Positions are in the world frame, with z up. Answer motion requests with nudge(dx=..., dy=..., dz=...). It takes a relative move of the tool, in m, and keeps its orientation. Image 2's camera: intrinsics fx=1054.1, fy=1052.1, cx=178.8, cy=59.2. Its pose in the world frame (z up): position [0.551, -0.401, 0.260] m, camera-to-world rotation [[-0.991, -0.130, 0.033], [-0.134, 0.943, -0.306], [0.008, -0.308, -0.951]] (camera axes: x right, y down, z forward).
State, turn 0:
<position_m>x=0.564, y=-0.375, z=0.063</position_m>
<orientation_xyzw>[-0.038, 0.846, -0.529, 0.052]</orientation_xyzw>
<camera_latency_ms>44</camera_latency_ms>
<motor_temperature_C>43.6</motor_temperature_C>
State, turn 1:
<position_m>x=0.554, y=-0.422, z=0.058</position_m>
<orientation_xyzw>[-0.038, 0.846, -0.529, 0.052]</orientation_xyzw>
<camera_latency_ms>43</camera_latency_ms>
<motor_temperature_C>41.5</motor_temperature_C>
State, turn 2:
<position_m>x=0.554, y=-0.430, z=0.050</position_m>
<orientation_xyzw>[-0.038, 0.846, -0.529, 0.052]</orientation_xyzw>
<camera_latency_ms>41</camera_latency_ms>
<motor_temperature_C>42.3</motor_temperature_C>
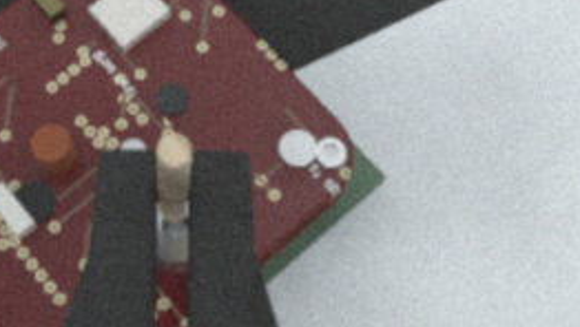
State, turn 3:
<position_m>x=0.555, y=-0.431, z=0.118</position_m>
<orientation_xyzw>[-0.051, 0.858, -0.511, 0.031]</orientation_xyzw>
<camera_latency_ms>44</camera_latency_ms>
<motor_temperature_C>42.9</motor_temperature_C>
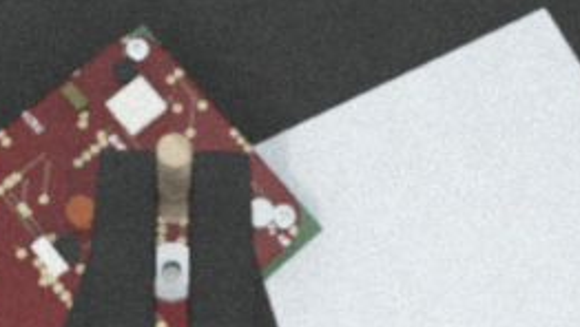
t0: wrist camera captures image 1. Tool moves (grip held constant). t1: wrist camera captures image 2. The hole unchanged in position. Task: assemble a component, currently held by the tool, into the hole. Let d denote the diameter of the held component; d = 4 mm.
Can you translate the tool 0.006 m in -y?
nudge(dx=0.000, dy=-0.006, dz=0.000)

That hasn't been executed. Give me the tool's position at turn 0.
x=0.564, y=-0.375, z=0.063
